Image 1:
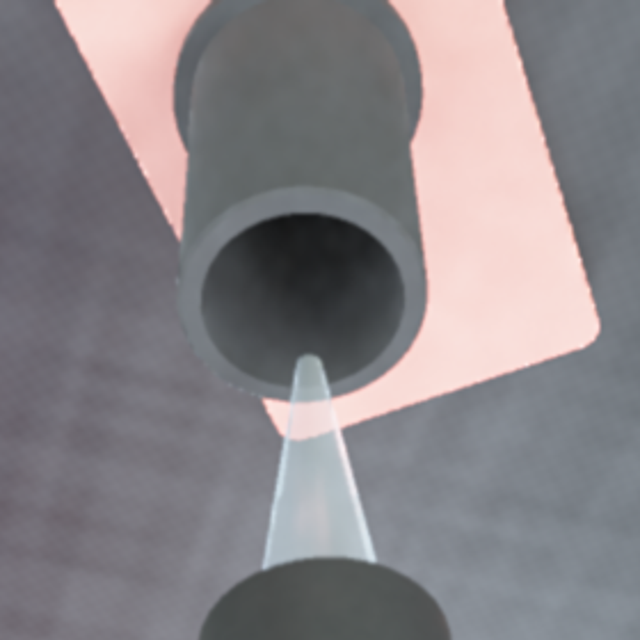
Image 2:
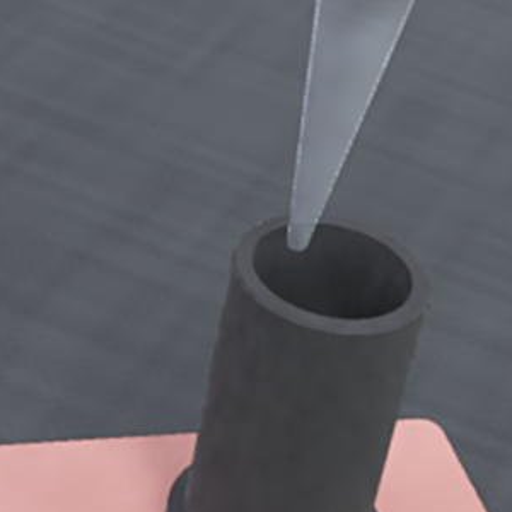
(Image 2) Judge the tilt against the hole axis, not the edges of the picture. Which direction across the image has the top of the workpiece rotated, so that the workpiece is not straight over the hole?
Right
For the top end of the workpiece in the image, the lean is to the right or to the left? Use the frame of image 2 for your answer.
right
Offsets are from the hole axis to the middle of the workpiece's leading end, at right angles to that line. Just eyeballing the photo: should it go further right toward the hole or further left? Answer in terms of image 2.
It should go further right.
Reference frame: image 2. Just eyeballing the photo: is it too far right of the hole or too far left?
It's too far left.
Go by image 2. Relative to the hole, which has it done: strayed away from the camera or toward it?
toward
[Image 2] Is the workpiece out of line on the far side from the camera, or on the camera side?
On the camera side, 0.8 mm.
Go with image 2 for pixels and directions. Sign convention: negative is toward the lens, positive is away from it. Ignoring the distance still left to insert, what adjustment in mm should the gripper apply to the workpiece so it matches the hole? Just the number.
0.8
